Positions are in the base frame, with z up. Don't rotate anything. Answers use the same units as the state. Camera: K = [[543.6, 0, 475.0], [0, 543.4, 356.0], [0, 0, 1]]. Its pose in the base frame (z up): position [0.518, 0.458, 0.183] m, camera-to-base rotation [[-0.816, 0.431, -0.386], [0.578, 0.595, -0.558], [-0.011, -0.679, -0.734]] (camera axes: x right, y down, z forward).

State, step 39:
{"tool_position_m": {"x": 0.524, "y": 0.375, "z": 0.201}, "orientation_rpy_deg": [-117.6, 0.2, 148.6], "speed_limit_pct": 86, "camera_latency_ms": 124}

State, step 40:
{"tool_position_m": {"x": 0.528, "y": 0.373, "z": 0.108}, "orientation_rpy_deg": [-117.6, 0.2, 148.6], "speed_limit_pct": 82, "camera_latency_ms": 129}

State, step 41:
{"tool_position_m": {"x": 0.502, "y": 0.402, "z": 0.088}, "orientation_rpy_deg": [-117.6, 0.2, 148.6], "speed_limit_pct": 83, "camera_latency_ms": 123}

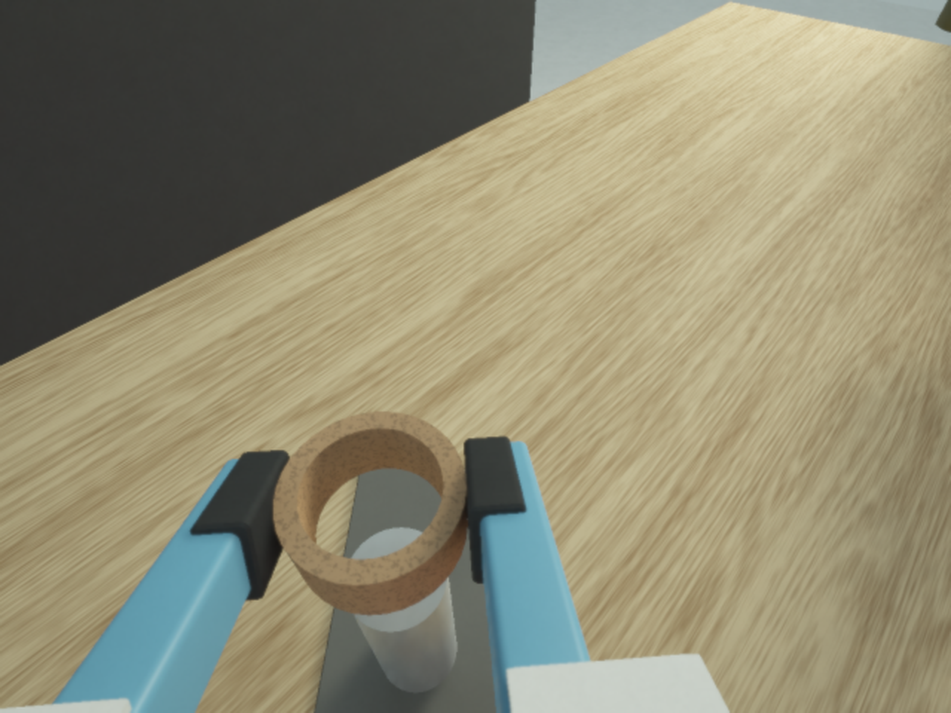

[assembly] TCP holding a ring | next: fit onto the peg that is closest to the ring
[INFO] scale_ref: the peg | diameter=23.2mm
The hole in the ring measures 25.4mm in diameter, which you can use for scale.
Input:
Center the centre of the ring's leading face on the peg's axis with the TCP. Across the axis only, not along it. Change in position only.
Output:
{"x": 0.001, "y": 0.001, "z": 0.000}
